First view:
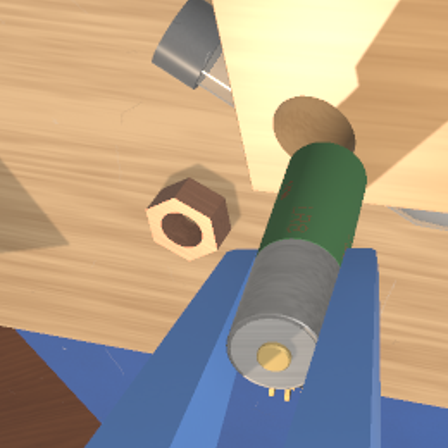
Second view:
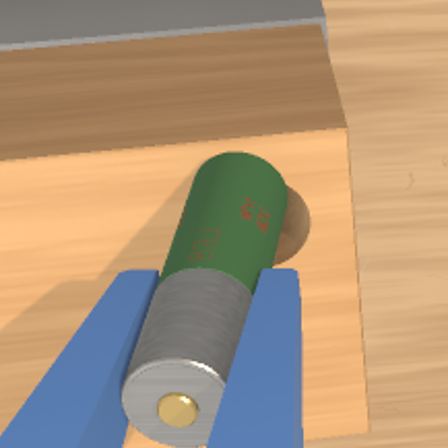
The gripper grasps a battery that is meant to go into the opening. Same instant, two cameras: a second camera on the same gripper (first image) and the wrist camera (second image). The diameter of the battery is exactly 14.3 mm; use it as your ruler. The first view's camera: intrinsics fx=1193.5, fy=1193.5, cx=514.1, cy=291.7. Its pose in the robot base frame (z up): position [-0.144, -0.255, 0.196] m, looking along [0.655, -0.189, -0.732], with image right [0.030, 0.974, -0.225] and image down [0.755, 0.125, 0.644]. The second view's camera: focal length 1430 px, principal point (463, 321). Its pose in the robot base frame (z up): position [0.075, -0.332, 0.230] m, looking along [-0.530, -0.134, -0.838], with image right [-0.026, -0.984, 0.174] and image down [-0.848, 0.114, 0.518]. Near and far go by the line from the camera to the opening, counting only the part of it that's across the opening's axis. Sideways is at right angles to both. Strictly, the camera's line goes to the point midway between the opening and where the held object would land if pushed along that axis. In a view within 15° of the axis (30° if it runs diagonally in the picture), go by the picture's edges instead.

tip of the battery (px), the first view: (327, 175)
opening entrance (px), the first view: (314, 133)
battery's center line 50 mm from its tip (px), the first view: (274, 354)
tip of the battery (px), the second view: (240, 191)
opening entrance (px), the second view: (260, 224)
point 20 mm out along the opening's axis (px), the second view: (268, 288)
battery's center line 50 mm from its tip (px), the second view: (178, 406)
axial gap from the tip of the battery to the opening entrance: 2.5 mm
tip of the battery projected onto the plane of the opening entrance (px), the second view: (240, 184)
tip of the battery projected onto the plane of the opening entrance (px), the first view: (332, 167)
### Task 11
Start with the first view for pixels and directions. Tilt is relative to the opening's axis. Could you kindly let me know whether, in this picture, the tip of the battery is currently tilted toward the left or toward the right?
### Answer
The tip is tilted toward the left.
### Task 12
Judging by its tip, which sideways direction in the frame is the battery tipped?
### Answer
Left
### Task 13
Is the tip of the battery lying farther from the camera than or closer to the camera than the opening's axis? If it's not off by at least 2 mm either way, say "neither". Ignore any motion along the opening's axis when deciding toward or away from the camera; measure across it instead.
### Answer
farther
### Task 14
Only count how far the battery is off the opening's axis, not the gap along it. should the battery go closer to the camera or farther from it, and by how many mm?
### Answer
closer to the camera, 4.6 mm
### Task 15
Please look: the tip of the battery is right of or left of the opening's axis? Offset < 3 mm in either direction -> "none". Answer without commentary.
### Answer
right
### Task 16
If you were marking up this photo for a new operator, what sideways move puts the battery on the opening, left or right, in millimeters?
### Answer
Left, 5.8 mm
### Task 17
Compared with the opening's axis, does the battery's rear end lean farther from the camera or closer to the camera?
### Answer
closer
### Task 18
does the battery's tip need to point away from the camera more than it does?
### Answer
no
